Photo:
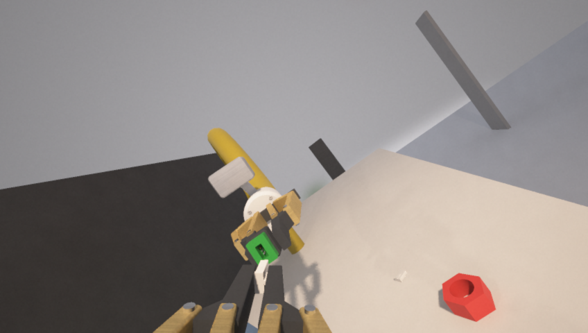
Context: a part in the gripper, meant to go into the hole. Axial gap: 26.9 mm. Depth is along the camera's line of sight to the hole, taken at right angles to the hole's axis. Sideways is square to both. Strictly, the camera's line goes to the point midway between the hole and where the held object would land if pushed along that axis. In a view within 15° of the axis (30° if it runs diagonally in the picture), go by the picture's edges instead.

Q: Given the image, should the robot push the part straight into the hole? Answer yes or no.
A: No. Tilt the part's rear end 8° toward the viewer, pivoting on its tip. Roll it 31° anticlockwise, as seen from its rear end. Shift the part 6.5 mm to the left. Then slide it straight in.
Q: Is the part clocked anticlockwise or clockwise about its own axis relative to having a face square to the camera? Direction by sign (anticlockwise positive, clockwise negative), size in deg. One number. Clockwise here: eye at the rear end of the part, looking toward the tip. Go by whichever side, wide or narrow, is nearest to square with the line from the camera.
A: 25
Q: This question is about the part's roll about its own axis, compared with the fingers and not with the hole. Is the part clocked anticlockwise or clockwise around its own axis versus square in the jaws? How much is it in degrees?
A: Anticlockwise, 6°
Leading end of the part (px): (265, 267)
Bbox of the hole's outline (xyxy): [254, 243, 269, 259]
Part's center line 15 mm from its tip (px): (260, 280)
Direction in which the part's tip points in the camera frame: [0.07, -0.07, 1.00]
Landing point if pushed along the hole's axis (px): (269, 254)
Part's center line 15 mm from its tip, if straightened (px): (261, 277)
